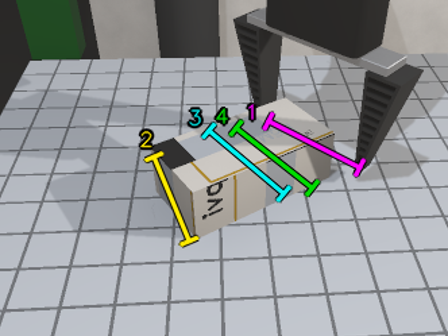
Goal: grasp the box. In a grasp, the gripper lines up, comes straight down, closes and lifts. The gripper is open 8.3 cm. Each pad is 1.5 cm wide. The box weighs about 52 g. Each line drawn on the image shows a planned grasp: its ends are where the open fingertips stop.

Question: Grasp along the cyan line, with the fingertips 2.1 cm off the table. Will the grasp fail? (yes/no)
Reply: no
